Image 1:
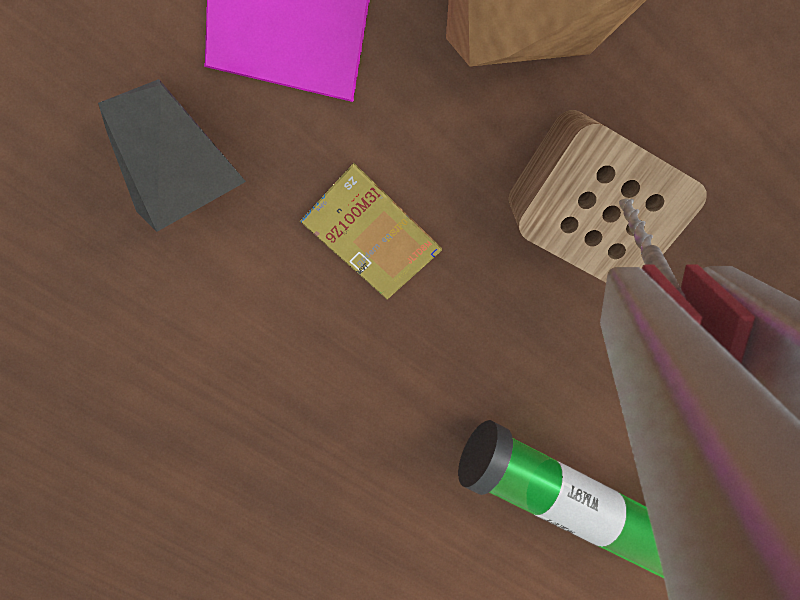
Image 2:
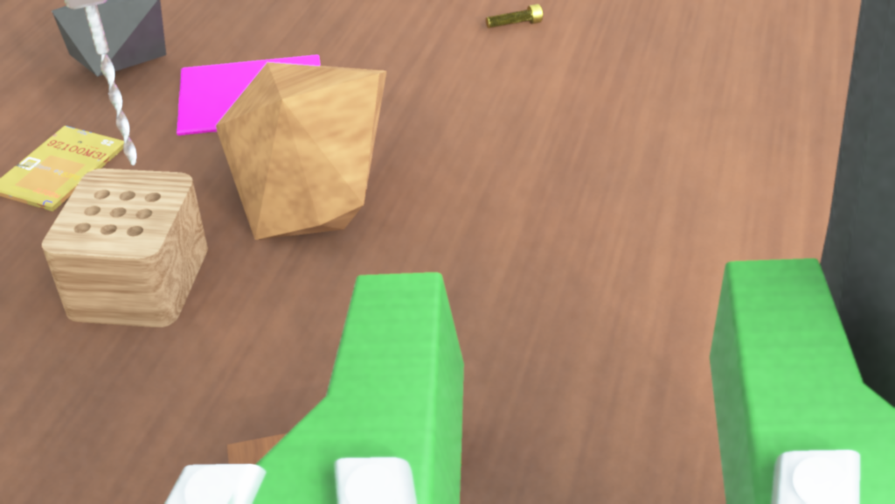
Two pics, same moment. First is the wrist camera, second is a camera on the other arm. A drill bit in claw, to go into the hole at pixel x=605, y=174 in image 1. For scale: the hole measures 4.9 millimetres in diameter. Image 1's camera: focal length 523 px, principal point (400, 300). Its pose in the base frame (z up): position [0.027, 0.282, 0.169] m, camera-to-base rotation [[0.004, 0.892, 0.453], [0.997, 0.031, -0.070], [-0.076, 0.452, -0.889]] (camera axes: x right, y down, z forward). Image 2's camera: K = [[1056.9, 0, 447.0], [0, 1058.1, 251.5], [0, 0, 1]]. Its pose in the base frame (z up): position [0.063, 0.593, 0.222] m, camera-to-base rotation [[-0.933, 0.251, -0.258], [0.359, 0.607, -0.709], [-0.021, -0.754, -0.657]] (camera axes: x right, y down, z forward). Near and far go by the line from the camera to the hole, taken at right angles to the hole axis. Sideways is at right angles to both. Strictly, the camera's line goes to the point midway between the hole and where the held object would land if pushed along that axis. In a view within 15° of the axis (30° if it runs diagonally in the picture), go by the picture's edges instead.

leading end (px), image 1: (626, 201)
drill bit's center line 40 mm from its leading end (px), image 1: (657, 265)
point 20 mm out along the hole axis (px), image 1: (629, 195)
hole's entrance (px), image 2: (152, 197)
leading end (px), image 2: (132, 162)
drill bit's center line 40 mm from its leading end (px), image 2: (97, 31)
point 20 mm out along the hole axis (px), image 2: (138, 142)
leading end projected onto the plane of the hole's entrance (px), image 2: (143, 202)
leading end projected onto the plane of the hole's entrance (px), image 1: (609, 185)
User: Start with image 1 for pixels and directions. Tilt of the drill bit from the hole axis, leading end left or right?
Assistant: right
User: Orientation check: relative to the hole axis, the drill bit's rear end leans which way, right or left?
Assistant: left
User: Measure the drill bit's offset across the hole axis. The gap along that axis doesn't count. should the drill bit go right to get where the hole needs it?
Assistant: no
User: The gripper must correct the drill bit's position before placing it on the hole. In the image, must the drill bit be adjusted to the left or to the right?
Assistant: To the left
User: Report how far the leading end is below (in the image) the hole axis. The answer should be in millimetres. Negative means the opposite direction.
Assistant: 3.0
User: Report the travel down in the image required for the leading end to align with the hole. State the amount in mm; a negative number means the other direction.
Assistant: -3.0
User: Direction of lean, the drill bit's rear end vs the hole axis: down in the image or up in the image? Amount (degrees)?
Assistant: 0°
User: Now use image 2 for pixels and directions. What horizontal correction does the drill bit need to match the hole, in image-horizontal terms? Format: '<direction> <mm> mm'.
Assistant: right 3.0 mm
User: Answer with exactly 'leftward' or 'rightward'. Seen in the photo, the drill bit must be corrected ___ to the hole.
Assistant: rightward
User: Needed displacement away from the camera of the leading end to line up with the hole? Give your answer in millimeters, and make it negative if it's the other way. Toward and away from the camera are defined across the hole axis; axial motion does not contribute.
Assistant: 1.4
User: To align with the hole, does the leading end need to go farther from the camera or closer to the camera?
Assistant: farther
